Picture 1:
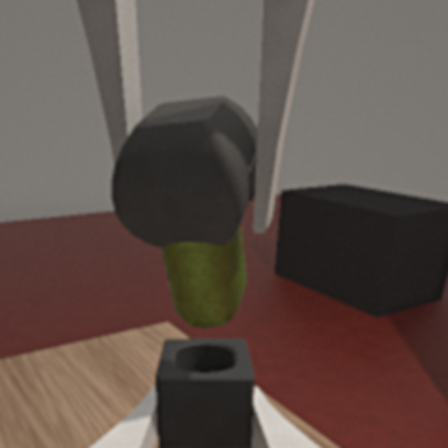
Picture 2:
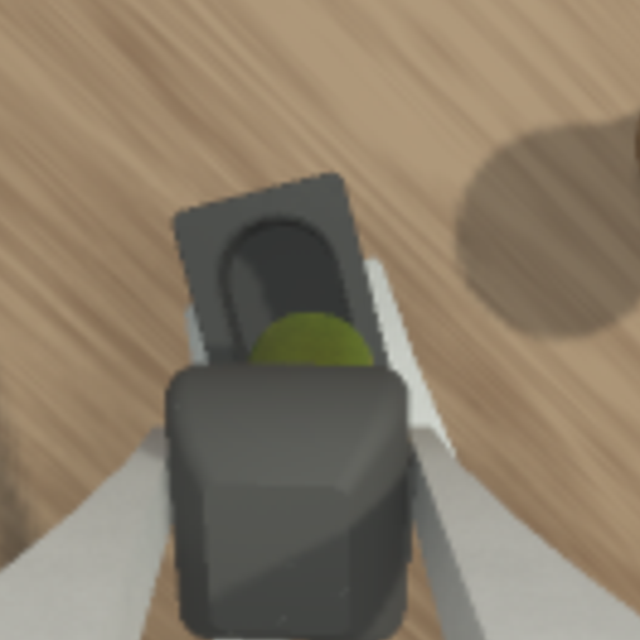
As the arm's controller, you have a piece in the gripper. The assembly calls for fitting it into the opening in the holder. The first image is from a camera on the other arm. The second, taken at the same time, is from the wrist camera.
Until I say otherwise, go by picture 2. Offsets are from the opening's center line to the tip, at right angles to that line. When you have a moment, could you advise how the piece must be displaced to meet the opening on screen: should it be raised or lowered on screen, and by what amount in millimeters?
Raised, 12 mm

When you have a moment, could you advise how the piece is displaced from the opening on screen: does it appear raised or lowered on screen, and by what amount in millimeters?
Lowered, 12 mm

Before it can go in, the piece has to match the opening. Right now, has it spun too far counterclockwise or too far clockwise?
clockwise

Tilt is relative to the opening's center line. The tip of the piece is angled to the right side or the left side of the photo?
It is angled to the right side.

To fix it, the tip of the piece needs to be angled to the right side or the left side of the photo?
It needs to be angled to the left side.

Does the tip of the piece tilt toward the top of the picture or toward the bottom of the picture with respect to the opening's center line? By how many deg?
20 degrees up

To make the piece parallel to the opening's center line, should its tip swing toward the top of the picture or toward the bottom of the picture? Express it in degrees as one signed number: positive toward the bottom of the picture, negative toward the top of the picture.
20
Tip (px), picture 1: x=212, y=303
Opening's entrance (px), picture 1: x=204, y=355
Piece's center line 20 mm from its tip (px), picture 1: x=202, y=236
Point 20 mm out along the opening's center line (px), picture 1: x=204, y=294
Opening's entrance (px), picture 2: x=283, y=304
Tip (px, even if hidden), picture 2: x=314, y=388
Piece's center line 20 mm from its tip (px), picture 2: x=301, y=448
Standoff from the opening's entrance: 20 mm
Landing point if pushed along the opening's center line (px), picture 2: x=317, y=380
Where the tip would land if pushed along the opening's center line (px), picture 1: x=212, y=370
